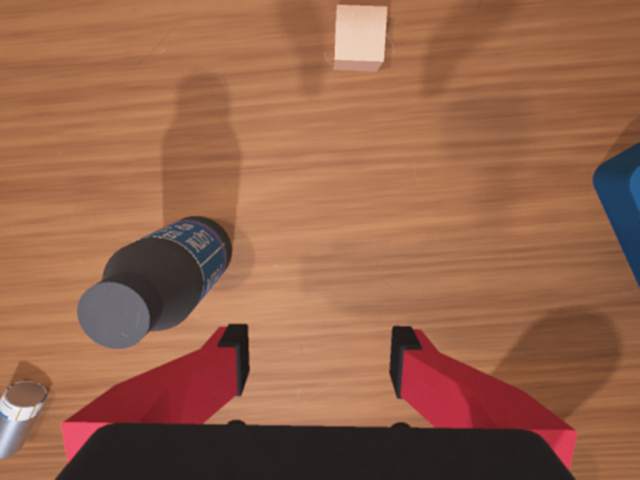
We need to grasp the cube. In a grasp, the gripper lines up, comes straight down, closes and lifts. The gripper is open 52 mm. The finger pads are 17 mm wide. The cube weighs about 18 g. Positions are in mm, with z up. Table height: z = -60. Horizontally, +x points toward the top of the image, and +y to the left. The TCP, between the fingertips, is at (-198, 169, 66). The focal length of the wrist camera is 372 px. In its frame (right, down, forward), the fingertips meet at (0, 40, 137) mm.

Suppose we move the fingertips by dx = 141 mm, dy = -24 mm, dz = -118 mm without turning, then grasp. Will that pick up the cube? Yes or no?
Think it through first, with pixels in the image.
Open fingertips: (317, 28) and (405, 29)
Their height above the table: 9 mm
Way in: clear.
The fingers overlap it by 18 mm from their tips.
Width at the pads: 26 mm
Once gripped, the pads press on it head-on.
Weight: about 18 g
Center of mass: (358, 40), 9 mm horizontally from the middle of where it's gripped
The pads can hold that.
Answer: Yes

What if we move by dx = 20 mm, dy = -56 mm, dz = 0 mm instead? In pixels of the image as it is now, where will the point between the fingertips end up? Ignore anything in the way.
(478, 299)

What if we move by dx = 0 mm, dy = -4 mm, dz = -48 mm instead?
(329, 298)

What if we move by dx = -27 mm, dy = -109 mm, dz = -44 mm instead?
(538, 353)

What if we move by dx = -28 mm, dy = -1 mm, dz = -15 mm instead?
(322, 391)
